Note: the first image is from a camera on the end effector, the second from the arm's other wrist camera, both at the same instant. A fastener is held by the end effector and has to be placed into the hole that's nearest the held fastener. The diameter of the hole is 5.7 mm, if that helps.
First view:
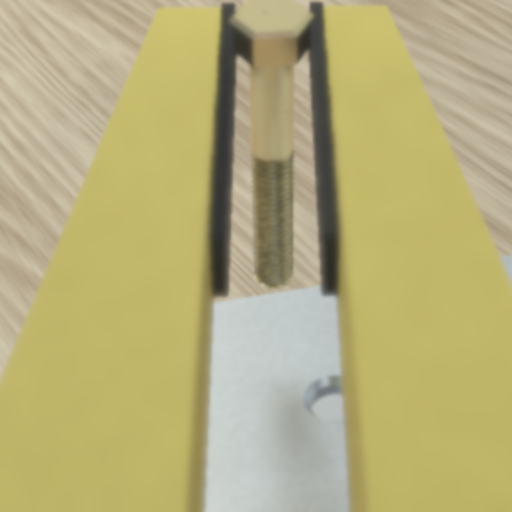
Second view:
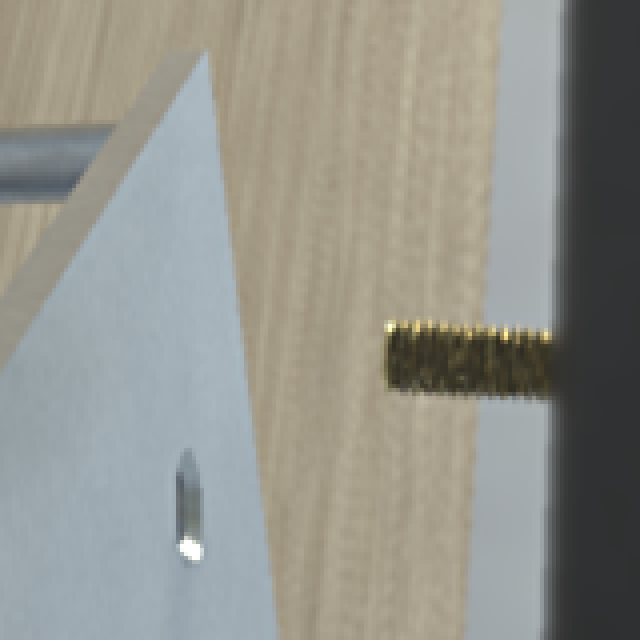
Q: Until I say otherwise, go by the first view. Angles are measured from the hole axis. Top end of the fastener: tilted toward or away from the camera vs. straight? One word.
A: toward

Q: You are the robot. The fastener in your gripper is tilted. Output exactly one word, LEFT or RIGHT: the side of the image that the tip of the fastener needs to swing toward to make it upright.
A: RIGHT

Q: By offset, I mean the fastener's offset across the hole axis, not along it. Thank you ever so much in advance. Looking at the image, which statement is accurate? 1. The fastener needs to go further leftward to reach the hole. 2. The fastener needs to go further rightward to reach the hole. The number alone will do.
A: 2

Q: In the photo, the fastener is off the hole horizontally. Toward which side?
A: The left side

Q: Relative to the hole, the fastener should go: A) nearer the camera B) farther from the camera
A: A

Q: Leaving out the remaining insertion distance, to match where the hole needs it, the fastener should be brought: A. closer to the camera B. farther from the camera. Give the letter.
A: A

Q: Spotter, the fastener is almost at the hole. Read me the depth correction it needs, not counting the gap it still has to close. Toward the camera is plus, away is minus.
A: +10.7 mm
